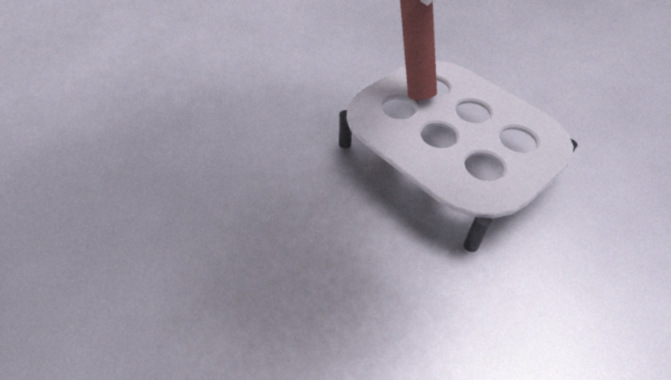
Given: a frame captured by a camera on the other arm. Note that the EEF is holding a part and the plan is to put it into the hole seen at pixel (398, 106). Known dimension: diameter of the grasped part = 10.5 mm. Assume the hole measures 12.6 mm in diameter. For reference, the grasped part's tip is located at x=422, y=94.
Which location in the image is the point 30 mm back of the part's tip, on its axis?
x=416, y=7
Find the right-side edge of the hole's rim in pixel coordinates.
x=416, y=109
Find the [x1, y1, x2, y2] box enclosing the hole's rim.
[381, 95, 416, 117]
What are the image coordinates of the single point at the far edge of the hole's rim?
x=401, y=95
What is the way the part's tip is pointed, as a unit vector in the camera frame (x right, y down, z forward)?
[0.17, 0.84, 0.51]
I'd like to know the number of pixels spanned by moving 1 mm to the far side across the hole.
1.8
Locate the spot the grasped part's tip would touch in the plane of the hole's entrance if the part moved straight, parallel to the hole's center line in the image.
x=421, y=99
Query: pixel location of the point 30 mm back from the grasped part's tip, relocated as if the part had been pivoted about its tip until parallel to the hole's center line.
x=438, y=16
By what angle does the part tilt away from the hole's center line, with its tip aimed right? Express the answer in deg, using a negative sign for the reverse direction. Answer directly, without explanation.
+14
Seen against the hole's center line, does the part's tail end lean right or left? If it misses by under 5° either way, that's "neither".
Left
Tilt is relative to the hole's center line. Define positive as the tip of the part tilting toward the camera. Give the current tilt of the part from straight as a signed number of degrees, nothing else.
17
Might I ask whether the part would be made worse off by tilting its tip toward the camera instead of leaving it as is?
Yes
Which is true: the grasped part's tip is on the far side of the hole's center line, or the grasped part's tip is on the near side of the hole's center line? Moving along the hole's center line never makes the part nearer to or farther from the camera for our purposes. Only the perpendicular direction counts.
Far side
